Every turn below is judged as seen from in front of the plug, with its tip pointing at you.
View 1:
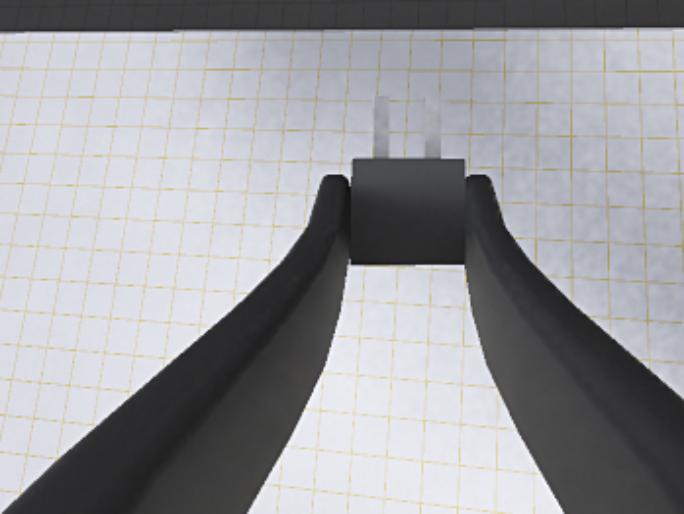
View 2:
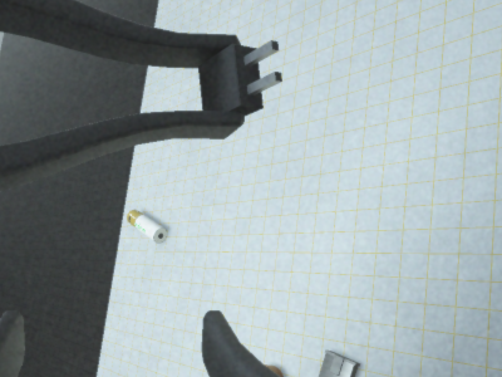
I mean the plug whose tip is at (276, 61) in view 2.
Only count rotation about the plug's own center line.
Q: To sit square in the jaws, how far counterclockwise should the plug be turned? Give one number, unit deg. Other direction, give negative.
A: -4
